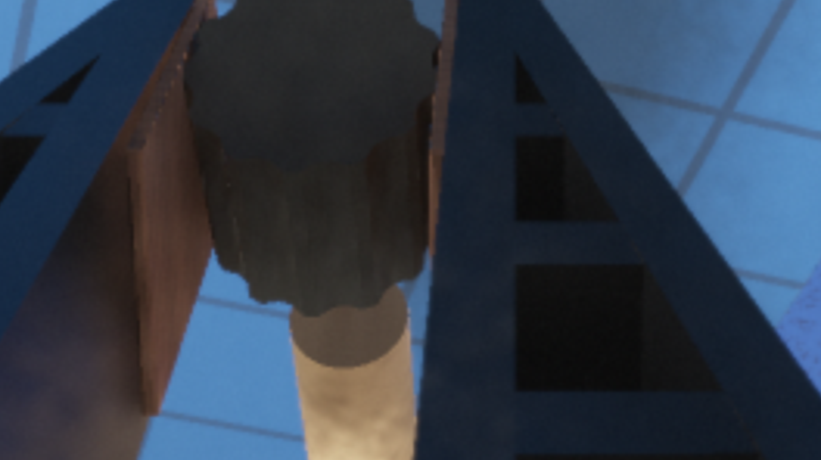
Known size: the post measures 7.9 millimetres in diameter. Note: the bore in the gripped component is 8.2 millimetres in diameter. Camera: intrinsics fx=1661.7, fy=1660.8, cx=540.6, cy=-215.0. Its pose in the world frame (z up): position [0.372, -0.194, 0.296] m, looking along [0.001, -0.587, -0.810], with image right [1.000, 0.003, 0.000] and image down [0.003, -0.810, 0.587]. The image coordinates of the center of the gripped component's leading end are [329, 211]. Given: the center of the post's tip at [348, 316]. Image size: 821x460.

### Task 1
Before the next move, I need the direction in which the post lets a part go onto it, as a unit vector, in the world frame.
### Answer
[0.00, -1.00, -0.01]

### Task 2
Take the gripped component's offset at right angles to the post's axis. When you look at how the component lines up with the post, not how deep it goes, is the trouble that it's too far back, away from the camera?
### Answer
No

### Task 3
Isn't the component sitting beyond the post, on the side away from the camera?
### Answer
No

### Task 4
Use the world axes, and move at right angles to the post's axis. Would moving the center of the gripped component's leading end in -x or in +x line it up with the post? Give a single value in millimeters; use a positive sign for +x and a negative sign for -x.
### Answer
0.3

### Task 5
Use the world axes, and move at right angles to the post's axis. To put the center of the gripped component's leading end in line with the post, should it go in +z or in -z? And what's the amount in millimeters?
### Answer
-z, 1.2 mm

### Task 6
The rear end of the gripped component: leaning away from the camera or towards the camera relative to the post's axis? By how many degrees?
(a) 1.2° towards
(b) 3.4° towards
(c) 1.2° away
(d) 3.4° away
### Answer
b

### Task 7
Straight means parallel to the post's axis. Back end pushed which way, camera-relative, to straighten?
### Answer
Away from the camera.
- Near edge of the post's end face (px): [354, 367]
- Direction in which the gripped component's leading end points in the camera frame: [-0.01, 0.77, 0.64]
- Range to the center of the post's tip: 11.6 cm

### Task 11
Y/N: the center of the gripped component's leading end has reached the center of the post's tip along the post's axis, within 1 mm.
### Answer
No
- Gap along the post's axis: 12.2 mm
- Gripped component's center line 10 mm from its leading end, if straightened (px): [316, 99]
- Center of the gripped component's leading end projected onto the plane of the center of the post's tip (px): [342, 332]
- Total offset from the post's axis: 1.3 mm
